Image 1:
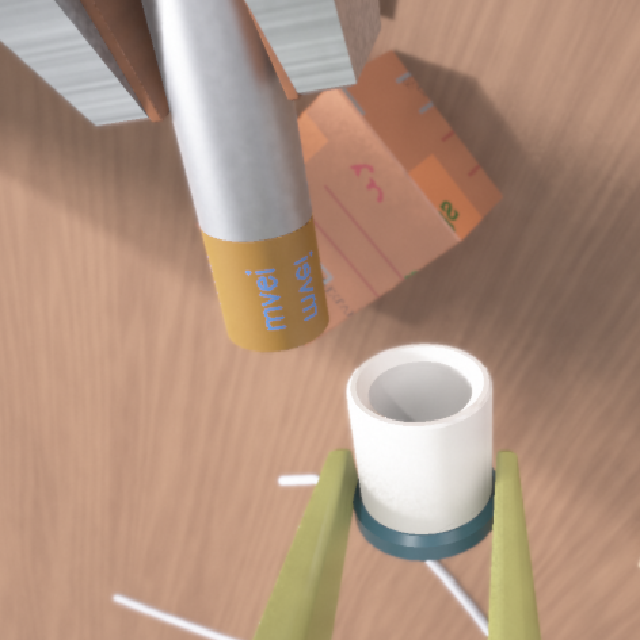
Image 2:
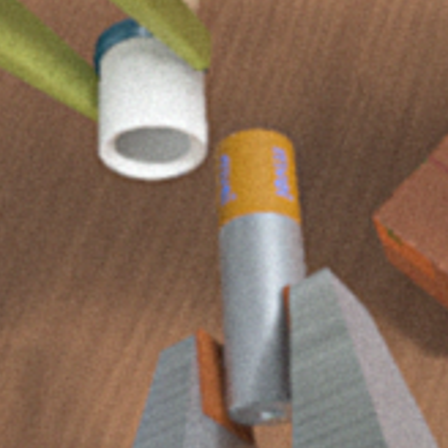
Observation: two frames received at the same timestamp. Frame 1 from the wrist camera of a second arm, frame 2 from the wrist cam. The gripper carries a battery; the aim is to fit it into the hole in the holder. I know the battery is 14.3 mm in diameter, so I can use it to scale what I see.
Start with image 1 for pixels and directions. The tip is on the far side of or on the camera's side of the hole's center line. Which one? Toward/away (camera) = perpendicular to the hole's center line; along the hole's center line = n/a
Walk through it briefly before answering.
Image 1: tip at (279, 326), hole at (420, 382)
Image 2: tip at (253, 150), hole at (153, 152)
Let g be the gap along the axis, d the offset away from image 1's camera, and s the offset to the right in image 1
s ≈ -18.7 mm
In image 1 it looks 9.5 mm out along the axis: 0.81 g + 0.59 d + 0.06 s = 9.5
In image 2 it looks 18.3 mm across the axis (right is positive): 0.83 d - 0.55 s = 18.3
Solving: g = 6.1 mm, d = 9.7 mm
Answer: Far side
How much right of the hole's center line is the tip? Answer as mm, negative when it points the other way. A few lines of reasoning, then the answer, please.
Tip at (279, 326), hole at (420, 382)
Gap along the axis ≈ 6.2 mm
Pushed straight in, it lands at (286, 361)
Its miss has a component of 130.0 px left
Scale that way ≈ 6.94 px/mm
Offset = 130.0 / 6.94 = 18.7 mm
Answer: -18.7
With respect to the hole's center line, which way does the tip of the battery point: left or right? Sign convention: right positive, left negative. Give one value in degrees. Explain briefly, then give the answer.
Tip at (279, 326)
30 mm back along its center line: (236, 119)
If it were straight, that would be at (240, 118)
The difference has a component of 3.6 px left
At about 8.58 px/mm, that's 3.6 / 8.58 = 0.4 mm
Its tail end leans asin(0.4 / 30) = 1° that way, so its tip points right
Answer: 1
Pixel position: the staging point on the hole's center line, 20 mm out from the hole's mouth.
(411, 258)
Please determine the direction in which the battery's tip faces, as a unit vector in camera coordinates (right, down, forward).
[-0.01, 0.80, 0.60]
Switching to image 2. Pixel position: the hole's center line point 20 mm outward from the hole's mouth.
(154, 244)
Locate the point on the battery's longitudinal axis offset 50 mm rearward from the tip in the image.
(271, 414)
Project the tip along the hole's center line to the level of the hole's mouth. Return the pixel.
(251, 122)
